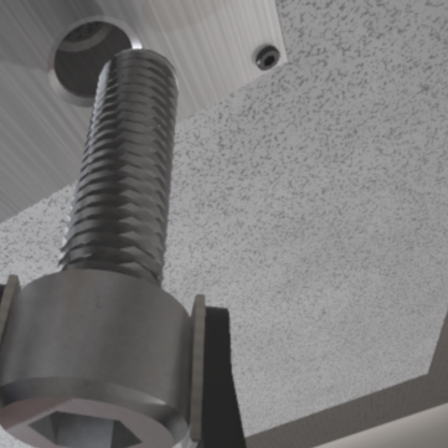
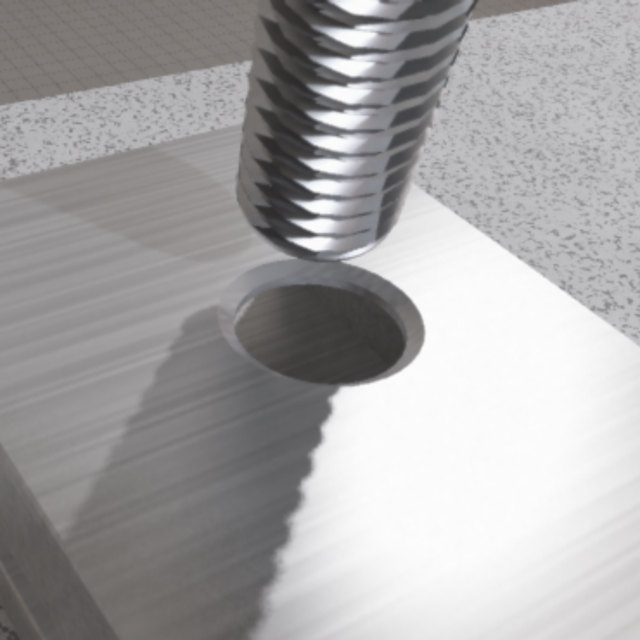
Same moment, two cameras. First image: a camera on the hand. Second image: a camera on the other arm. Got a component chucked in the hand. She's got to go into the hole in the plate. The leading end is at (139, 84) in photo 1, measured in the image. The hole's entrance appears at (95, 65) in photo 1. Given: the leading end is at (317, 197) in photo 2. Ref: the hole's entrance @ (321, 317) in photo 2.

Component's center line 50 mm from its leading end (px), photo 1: (115, 239)
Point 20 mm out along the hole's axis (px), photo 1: (113, 115)
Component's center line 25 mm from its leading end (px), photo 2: (358, 25)
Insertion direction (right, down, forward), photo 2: [-0.07, 0.71, 0.70]
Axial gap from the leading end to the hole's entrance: 11.0 mm
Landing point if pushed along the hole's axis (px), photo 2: (306, 275)
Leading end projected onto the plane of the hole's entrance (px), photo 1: (128, 58)

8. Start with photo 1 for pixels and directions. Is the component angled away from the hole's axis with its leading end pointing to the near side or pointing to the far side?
Far side
